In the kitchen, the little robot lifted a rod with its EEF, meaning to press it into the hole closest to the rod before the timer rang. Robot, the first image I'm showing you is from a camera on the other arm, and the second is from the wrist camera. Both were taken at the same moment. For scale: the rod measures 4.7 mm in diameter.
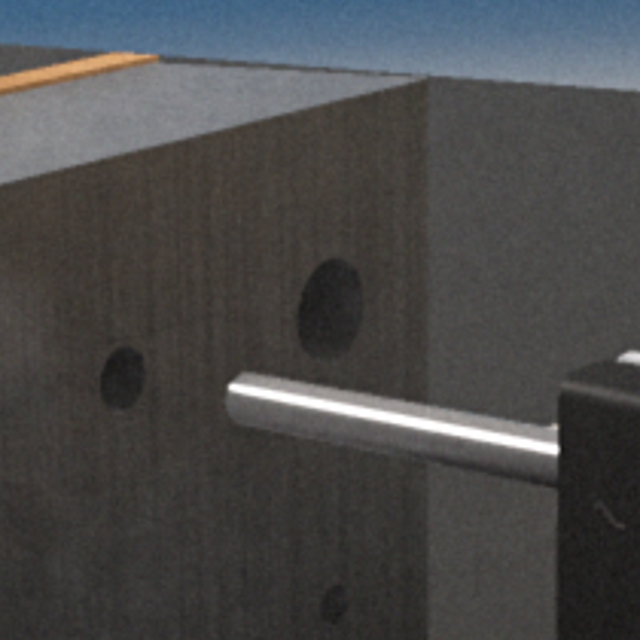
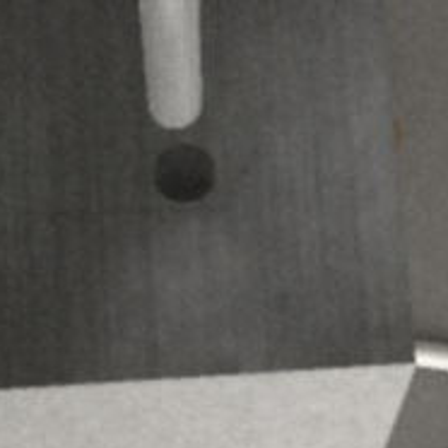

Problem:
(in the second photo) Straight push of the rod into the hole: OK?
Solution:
Yes. It's lined up and straight, so guide it straight in.
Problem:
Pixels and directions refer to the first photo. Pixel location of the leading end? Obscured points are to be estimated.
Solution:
(239, 397)
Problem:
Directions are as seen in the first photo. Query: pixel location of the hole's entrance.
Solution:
(123, 379)
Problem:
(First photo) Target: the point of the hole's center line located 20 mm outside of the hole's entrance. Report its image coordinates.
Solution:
(305, 415)
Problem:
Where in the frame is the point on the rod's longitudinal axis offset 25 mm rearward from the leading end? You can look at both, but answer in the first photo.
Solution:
(498, 447)
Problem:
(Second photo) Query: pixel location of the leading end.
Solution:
(175, 107)
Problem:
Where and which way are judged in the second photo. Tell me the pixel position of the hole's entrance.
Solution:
(184, 172)
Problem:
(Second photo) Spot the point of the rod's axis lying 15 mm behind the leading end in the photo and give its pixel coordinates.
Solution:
(169, 7)
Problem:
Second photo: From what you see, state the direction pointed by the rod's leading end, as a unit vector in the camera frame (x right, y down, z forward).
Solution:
[0.07, 0.21, 0.98]
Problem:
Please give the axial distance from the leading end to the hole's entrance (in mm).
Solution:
12.7 mm
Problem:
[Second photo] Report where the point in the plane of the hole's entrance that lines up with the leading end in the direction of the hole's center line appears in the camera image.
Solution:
(179, 175)
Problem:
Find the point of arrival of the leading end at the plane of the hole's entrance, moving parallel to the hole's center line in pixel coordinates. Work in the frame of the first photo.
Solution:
(126, 375)
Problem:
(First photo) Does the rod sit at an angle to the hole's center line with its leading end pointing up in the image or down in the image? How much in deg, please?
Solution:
0°
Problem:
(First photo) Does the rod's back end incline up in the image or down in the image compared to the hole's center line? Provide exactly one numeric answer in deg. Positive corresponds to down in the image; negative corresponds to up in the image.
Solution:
0
